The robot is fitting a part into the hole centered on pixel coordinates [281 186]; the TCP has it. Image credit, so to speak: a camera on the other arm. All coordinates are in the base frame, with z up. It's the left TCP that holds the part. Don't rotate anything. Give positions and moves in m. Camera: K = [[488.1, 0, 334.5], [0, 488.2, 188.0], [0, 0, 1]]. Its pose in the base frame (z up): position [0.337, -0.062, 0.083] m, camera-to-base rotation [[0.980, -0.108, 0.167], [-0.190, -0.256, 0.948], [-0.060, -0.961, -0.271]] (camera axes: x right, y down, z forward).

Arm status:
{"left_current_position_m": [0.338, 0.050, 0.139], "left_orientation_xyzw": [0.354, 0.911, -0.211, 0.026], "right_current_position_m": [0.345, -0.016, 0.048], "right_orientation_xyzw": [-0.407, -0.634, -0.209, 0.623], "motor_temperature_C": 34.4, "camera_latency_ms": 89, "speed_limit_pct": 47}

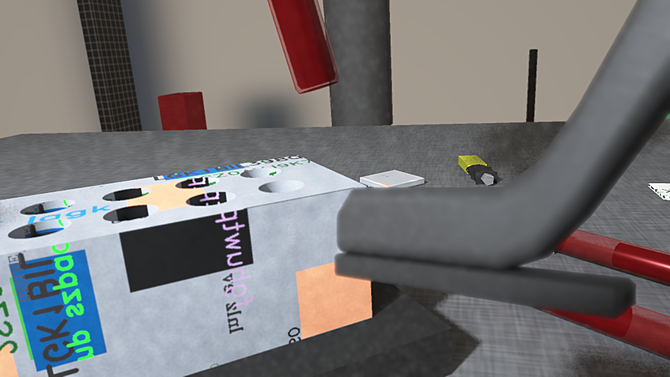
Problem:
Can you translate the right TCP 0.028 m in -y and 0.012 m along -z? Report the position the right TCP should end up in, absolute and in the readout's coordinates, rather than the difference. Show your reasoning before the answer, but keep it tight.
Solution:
Now at [0.345, -0.016, 0.048]
Move by [0.000, -0.028, -0.012]
x: 0.345 + 0.000 = 0.345
y: -0.016 - 0.028 = -0.044
z: 0.048 - 0.012 = 0.036
Final answer: [0.345, -0.044, 0.036]
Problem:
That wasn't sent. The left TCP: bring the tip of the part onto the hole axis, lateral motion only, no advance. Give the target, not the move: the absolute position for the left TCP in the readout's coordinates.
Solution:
[0.328, 0.061, 0.139]
